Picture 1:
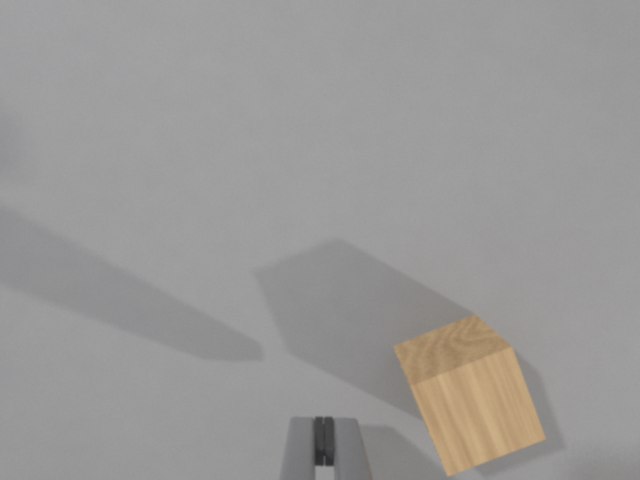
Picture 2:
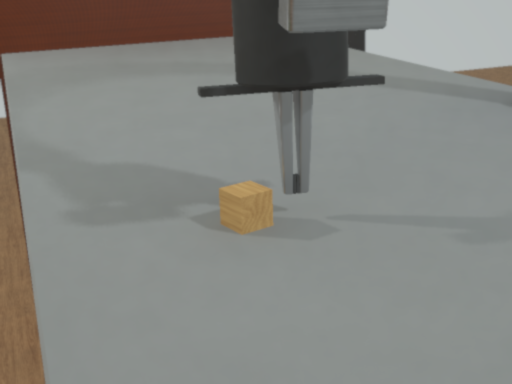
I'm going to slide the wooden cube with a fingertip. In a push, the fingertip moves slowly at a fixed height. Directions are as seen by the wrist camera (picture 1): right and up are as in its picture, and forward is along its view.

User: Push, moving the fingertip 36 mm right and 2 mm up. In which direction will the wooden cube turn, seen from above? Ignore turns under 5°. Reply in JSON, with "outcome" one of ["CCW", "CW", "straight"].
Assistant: {"outcome": "CCW"}

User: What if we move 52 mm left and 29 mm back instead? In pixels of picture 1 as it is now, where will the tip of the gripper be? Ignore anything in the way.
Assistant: (84, 477)

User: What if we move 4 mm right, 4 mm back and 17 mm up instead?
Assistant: (338, 366)

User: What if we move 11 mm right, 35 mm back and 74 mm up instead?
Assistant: (379, 130)

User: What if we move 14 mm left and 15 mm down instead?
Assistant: (273, 478)
